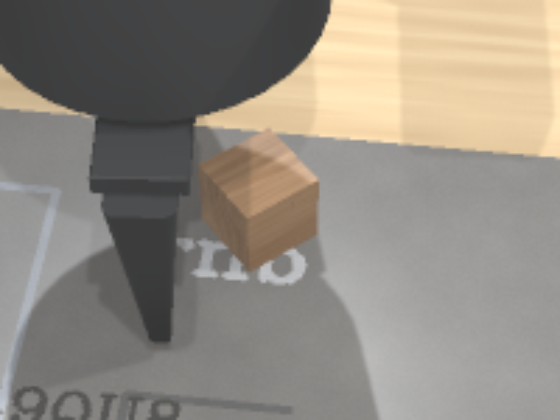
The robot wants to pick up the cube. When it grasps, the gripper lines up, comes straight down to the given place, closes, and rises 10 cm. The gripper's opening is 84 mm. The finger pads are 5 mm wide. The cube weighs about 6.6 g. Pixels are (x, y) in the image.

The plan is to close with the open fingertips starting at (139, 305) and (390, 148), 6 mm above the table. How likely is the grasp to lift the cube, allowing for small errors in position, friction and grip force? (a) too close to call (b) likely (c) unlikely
b
